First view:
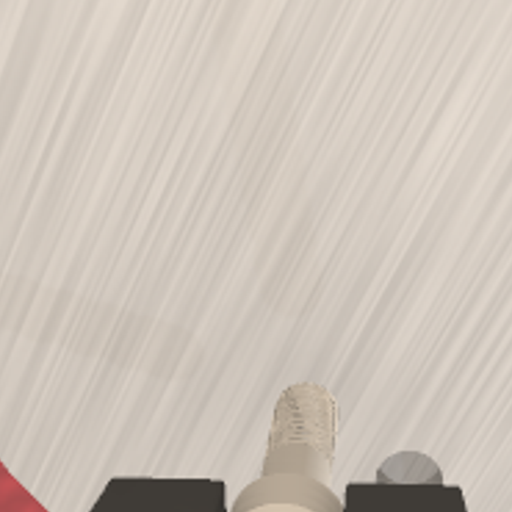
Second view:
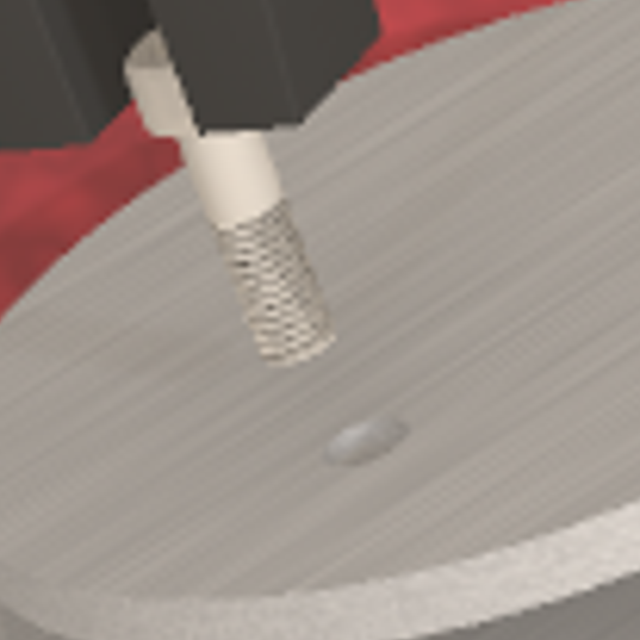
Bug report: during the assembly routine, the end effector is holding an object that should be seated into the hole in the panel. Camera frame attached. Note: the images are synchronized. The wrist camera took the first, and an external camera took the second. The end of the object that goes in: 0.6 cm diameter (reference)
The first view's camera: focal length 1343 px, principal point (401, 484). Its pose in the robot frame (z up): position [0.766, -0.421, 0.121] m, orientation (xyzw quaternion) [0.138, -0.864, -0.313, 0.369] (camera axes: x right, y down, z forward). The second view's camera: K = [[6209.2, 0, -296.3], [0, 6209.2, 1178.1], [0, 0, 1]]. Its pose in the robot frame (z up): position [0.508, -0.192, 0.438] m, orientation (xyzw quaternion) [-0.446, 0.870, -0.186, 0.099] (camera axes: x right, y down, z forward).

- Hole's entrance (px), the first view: (409, 480)
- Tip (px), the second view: (299, 345)

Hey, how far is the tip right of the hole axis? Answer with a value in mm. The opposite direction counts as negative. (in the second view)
-2
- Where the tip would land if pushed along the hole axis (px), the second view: (313, 381)
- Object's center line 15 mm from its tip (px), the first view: (294, 490)
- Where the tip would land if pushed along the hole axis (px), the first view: (309, 395)

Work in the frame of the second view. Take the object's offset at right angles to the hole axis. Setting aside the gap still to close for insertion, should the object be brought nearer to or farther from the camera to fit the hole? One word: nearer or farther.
nearer

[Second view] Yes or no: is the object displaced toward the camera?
No
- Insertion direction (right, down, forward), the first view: [0.01, -0.49, 0.87]
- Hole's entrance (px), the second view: (365, 442)
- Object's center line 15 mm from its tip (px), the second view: (231, 168)
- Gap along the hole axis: 3 mm
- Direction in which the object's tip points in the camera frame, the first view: [0.01, -0.49, 0.87]
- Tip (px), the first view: (307, 410)
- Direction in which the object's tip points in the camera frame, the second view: [0.37, 0.79, 0.49]

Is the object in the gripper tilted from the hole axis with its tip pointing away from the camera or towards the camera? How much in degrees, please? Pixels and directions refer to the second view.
0.0°
